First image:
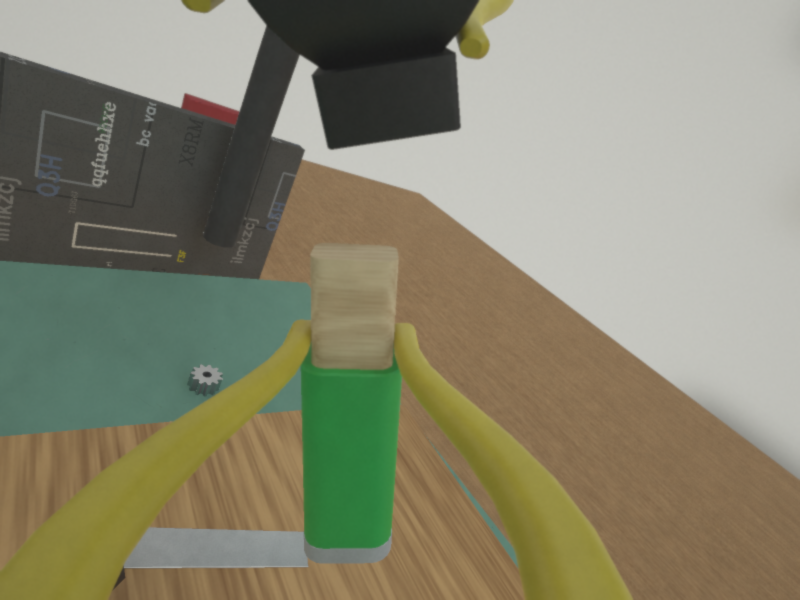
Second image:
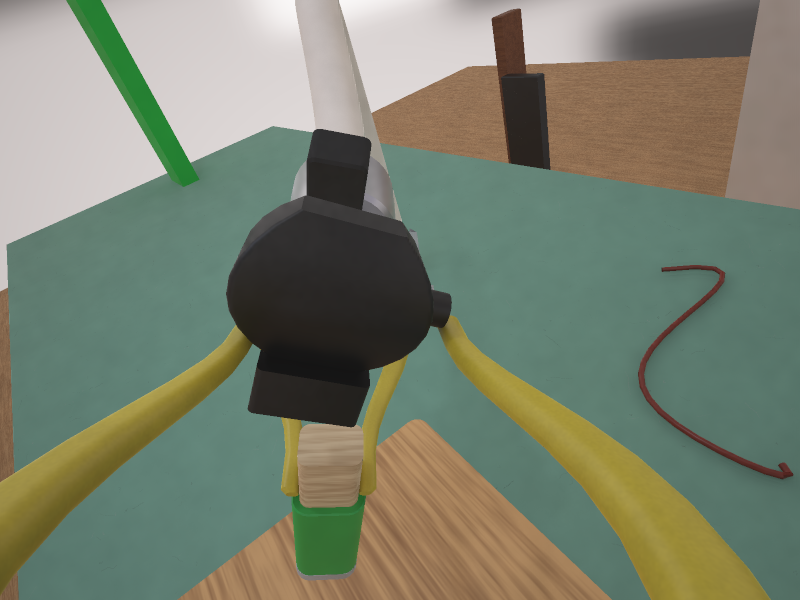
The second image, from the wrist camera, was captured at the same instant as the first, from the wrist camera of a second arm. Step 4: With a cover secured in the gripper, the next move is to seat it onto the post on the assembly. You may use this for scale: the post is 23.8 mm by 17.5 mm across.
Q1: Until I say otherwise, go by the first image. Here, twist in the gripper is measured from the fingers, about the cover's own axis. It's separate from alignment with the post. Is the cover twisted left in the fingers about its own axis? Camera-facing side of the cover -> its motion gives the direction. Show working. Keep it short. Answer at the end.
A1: Across its leading end, its midline runs from (330, 137) to (453, 118)
Square in the fingers, that would run from (331, 137) to (454, 119)
So it's rolled about 2° right
Final answer: no
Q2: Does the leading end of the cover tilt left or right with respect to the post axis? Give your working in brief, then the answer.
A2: Leading end at (392, 128)
20 mm back along its center line: (379, 40)
If it were straight, that would be at (396, 40)
The difference has a component of 17.3 px left
At about 4.18 px/mm, that's 17.3 / 4.18 = 4.1 mm
Its rear end leans asin(4.1 / 20) = 12° that way, so its leading end points right
Final answer: right
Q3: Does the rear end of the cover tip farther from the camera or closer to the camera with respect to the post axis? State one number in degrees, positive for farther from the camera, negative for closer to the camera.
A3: -12
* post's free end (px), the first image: (355, 251)
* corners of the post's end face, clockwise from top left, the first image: (316, 242), (396, 246), (399, 262), (308, 258)
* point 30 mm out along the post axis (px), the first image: (358, 138)
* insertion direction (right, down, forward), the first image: [-0.06, 0.93, 0.36]
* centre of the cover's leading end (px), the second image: (305, 391)
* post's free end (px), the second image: (331, 444)
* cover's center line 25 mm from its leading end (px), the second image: (323, 328)
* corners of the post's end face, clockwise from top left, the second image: (300, 423), (363, 424), (363, 465), (296, 466)
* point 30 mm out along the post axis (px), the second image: (333, 394)
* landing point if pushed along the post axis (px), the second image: (307, 447)
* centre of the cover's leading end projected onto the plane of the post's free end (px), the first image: (386, 251)
